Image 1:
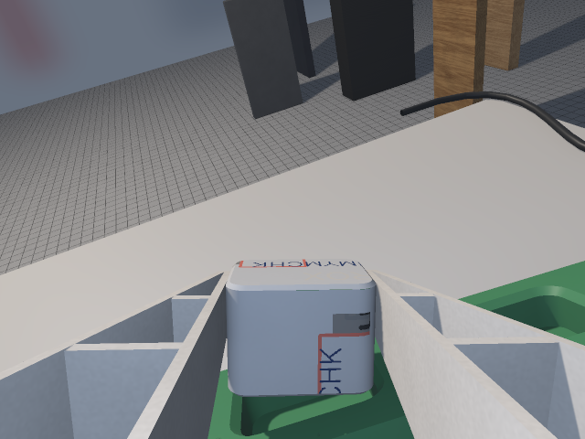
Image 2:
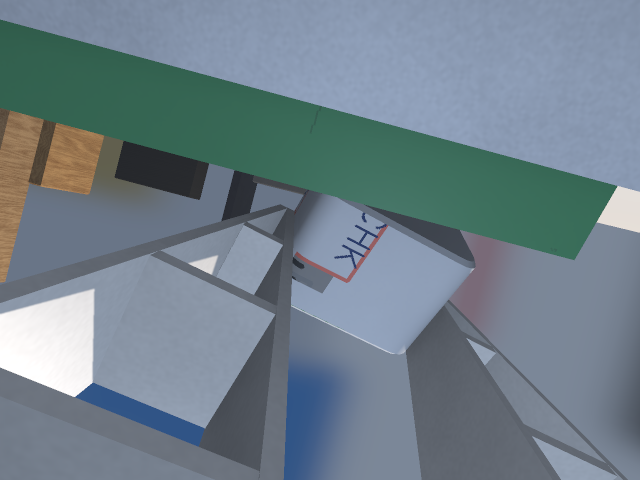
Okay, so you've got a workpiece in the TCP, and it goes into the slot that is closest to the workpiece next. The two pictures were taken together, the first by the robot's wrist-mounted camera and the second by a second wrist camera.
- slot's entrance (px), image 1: (303, 384)
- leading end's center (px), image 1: (299, 370)
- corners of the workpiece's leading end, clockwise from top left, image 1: (239, 351), (353, 348), (372, 394), (230, 397)
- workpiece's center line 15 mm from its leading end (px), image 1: (299, 309)
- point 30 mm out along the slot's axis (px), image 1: (270, 270)
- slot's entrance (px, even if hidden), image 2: (408, 170)
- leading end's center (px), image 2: (399, 203)
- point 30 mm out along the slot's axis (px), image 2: (364, 296)
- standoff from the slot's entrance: 0.0056 m
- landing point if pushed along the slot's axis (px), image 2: (409, 176)
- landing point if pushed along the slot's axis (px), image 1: (305, 391)
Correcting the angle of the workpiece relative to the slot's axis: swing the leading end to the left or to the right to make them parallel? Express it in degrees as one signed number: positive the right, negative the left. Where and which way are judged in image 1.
+15
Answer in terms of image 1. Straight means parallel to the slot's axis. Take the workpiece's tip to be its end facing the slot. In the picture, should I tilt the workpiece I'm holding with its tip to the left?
No
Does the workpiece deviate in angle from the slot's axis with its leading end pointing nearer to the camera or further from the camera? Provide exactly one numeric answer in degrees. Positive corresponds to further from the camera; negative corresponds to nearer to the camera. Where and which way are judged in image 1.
+2
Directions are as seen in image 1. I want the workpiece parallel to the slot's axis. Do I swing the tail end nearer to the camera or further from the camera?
further
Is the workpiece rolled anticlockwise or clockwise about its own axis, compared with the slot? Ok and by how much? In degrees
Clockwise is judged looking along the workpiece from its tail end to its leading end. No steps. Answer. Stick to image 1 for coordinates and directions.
3° clockwise
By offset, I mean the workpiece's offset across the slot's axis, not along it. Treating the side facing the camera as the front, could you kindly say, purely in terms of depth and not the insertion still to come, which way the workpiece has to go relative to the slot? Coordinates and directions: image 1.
Toward the back
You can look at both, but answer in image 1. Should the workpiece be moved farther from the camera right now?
Yes
